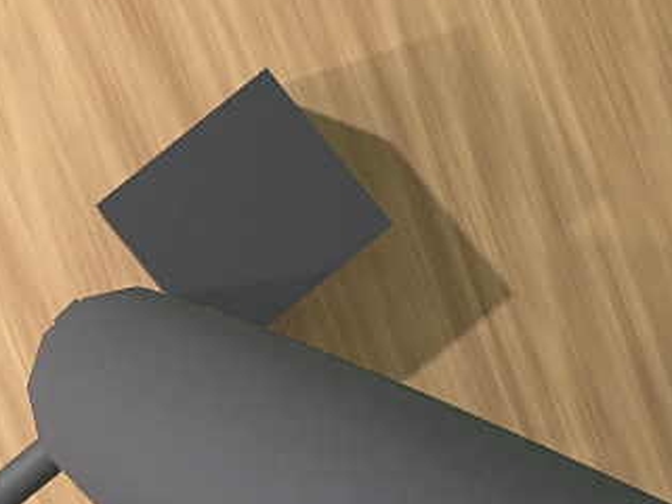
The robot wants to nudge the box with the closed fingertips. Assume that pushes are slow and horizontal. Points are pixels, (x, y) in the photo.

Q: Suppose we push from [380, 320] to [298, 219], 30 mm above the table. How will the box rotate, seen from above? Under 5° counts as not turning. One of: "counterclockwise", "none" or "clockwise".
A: counterclockwise
